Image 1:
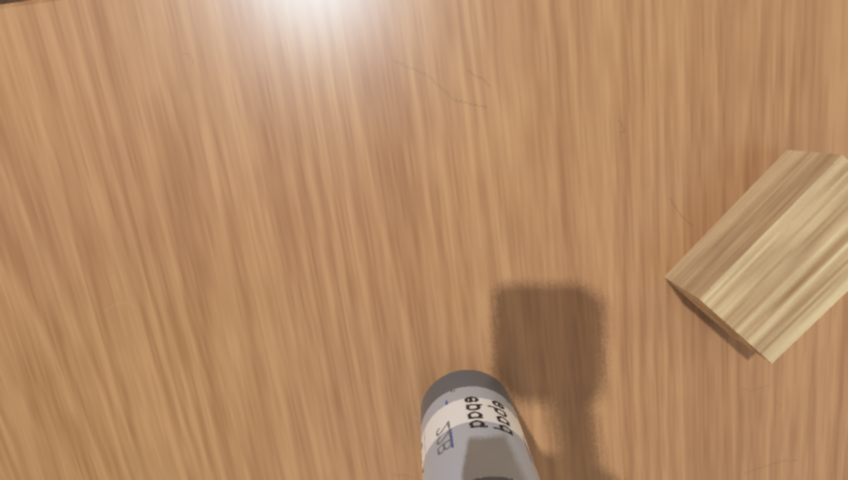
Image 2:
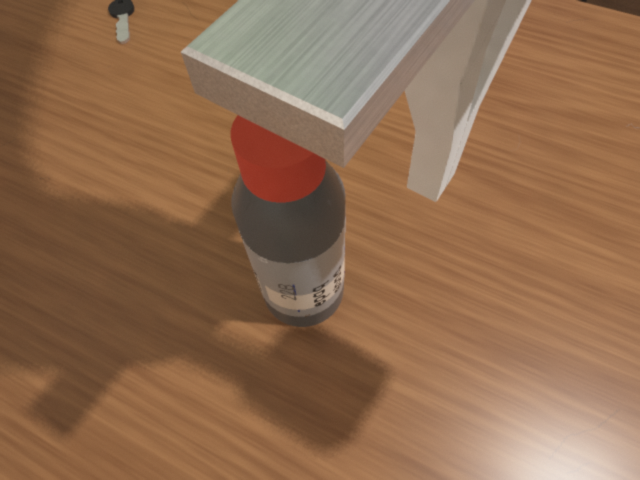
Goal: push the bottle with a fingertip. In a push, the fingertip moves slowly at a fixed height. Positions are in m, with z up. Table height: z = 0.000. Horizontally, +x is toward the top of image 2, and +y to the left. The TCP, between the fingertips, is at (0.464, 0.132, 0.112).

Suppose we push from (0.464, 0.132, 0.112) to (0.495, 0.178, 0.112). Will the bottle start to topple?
Yes.
